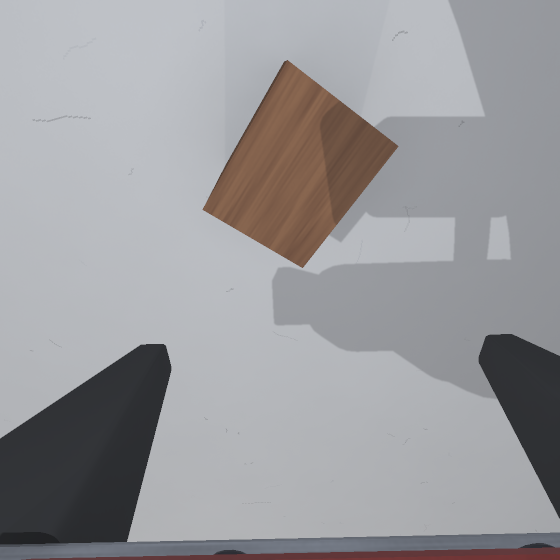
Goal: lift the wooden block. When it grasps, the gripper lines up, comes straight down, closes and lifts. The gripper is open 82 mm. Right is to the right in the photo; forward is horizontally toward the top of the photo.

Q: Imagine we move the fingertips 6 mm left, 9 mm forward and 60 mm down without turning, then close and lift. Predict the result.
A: It slips out as the fingers close.

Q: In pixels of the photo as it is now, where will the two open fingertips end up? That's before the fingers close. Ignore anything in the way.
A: [188, 232] and [397, 226]

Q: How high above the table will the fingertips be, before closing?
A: 29 mm
